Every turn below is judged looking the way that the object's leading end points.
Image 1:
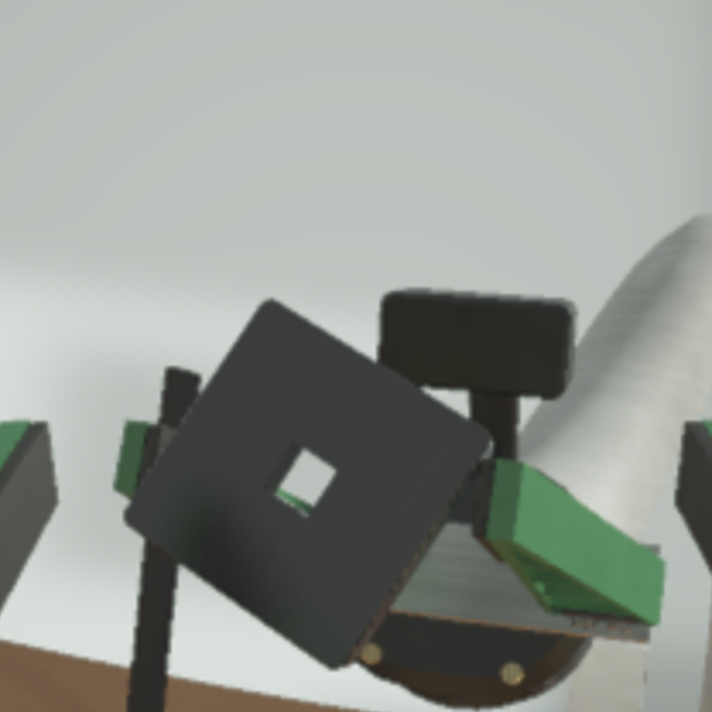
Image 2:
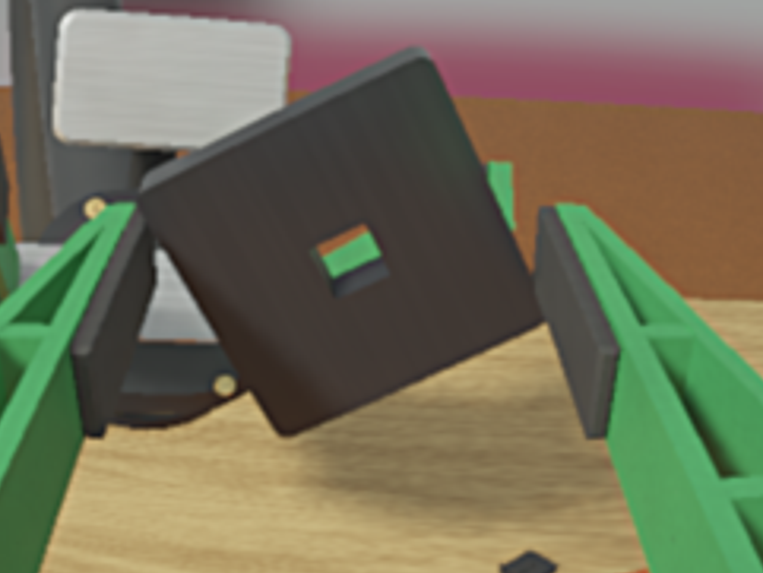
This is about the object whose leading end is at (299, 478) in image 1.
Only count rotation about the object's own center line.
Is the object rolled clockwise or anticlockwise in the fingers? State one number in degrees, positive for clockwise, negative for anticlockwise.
-26

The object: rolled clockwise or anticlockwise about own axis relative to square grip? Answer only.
Anticlockwise
